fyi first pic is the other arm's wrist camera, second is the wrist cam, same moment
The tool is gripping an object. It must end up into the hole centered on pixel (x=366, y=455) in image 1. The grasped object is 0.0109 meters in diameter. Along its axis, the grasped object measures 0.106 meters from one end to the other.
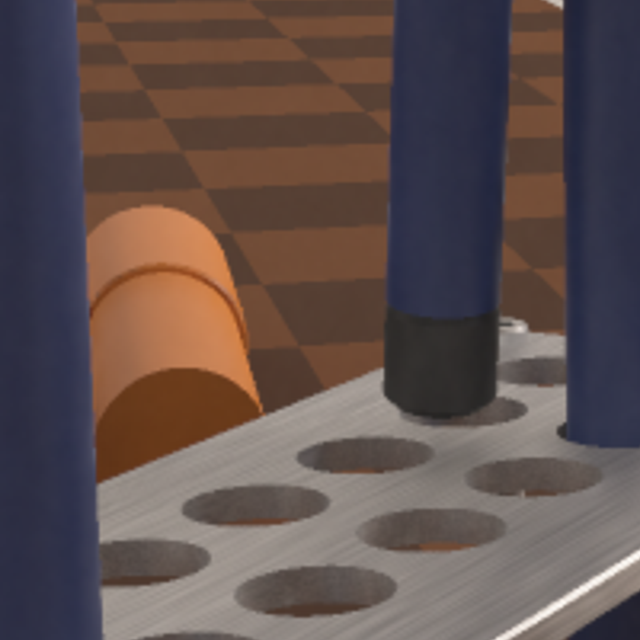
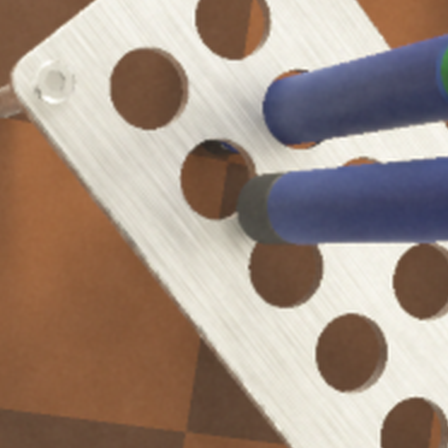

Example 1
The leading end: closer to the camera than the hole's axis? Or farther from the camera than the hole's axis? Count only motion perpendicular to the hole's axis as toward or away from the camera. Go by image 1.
Farther
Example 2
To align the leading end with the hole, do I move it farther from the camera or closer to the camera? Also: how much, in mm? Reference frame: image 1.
Closer, 7.6 mm
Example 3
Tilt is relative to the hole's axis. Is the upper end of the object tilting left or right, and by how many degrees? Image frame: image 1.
Right, 3 degrees
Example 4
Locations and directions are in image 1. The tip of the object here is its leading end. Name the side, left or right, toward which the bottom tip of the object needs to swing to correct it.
right
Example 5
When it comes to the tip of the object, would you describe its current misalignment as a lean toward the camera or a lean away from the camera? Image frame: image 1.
Away
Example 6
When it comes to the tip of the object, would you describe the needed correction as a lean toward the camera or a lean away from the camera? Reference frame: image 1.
Toward
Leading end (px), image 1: (439, 401)
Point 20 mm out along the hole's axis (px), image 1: (361, 247)
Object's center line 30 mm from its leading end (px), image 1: (449, 104)
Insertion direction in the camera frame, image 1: [-0.02, 0.98, 0.20]
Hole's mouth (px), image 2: (286, 267)
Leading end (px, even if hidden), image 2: (264, 209)
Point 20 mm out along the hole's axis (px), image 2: (340, 269)
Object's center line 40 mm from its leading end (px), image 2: (414, 201)
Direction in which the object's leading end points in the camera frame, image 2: [-0.47, 0.04, 0.88]
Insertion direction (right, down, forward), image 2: [-0.35, 0.04, 0.93]
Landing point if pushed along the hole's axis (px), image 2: (257, 209)
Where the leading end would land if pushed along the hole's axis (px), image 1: (440, 431)
